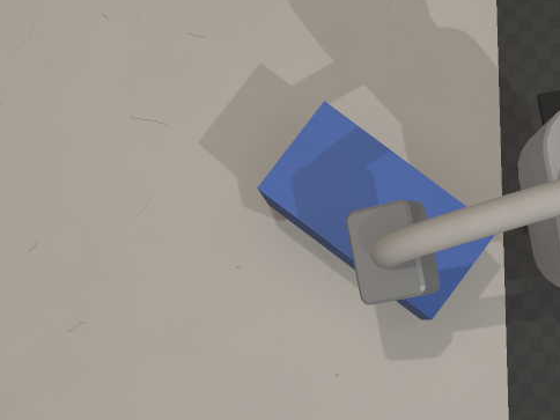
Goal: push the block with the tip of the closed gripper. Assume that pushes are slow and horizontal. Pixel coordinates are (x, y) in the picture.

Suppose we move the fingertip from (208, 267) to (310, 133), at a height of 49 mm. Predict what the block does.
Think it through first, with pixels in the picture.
In the picture, it goes mostly up.
The center of mass is at (375, 216).
The push's line passes left of the center of mass.
Pushing up, left of the center of mass, turns it clockwise.
Answer: It slides, and turns clockwise by about 35° (seen from above).
